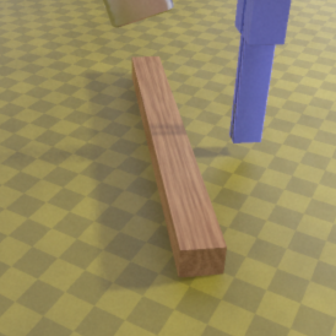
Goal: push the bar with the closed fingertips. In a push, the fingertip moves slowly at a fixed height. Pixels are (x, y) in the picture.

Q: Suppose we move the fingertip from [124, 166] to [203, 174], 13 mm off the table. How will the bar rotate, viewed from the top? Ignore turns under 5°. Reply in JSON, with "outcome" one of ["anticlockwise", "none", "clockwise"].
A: {"outcome": "anticlockwise"}
